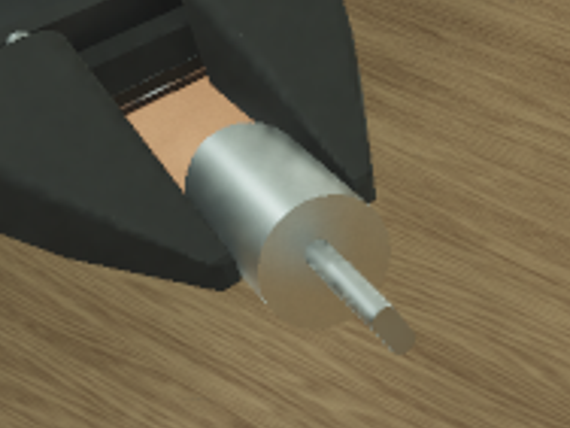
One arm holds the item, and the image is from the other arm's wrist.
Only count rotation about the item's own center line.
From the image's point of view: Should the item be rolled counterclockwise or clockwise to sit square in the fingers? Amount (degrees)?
16° clockwise
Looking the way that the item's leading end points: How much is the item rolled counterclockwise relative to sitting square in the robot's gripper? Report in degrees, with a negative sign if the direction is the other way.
-16
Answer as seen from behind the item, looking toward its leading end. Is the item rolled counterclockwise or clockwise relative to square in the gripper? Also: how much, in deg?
16° clockwise
